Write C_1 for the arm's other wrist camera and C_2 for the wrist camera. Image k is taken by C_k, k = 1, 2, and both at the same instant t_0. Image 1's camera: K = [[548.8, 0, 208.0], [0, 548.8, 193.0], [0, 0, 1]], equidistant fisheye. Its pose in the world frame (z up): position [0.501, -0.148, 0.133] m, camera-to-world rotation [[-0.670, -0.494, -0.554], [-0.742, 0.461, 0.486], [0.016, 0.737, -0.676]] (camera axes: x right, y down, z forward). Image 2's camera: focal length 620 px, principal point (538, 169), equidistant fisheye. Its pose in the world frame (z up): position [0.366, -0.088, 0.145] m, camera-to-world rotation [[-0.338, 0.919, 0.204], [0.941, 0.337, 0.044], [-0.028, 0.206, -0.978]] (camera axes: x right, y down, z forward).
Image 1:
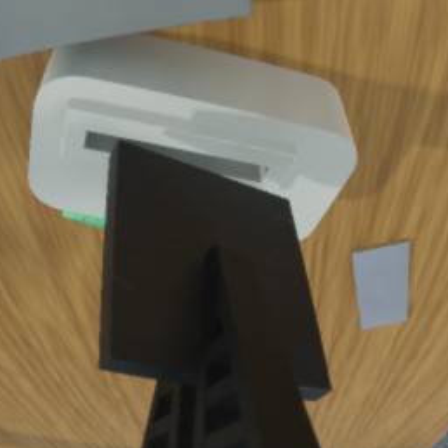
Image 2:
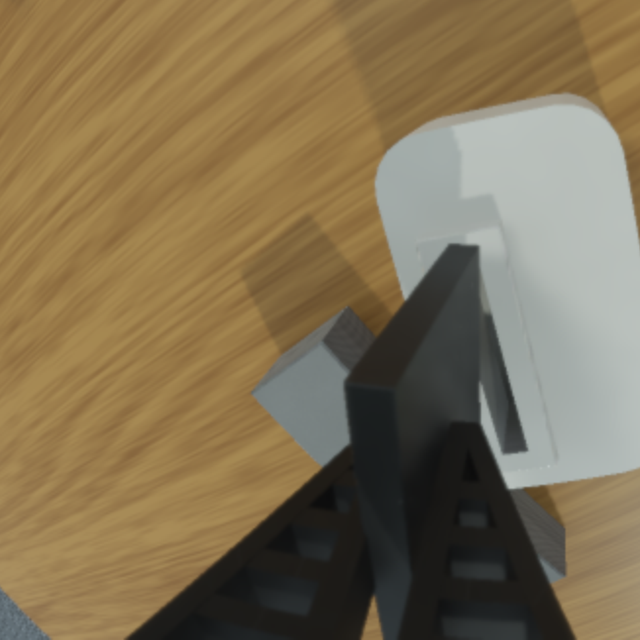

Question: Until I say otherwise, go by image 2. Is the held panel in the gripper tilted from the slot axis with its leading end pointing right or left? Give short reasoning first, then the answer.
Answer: Leading end at (465, 360)
50 mm back along its center line: (396, 528)
If it were straight, that would be at (415, 543)
The difference has a component of 21.7 px left
At about 7.87 px/mm, that's 21.7 / 7.87 = 2.8 mm
Its rear end leans asin(2.8 / 50) = 3° that way, so its leading end points right
Answer: right
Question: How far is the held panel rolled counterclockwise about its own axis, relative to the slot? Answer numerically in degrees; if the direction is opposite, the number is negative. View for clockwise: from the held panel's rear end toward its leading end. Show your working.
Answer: Across its leading end, its midline runs from (451, 359) to (480, 361)
Matched to the slot, that would run from (451, 362) to (479, 358)
So it's rolled about 13° clockwise
Answer: -13
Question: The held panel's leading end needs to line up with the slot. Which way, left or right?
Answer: right
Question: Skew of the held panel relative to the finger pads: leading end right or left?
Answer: right
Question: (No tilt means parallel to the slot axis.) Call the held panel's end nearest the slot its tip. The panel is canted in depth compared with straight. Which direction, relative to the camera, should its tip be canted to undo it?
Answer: Toward the camera
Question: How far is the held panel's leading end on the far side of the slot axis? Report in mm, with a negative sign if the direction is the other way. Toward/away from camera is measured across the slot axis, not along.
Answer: -4.6
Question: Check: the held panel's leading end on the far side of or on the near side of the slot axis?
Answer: near side
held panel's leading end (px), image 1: (204, 178)
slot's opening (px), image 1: (177, 157)
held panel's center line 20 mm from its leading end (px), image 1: (210, 241)
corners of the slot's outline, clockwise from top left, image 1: (86, 130), (269, 167), (261, 182), (83, 148)
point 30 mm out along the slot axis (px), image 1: (174, 251)
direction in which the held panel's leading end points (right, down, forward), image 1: [-0.08, -0.72, 0.69]
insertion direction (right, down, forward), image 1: [-0.02, -0.74, 0.68]
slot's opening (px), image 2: (490, 365)
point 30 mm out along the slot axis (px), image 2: (473, 450)
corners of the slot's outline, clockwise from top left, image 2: (447, 262), (477, 257), (528, 451), (502, 455)
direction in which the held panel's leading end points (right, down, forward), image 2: [0.07, -0.16, 0.98]
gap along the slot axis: 8.3 mm
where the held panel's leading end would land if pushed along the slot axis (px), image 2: (471, 341)
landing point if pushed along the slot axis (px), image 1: (203, 155)
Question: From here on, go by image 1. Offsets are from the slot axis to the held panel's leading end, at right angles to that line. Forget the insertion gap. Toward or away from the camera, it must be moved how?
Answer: Away from the camera
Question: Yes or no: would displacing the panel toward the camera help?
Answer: No
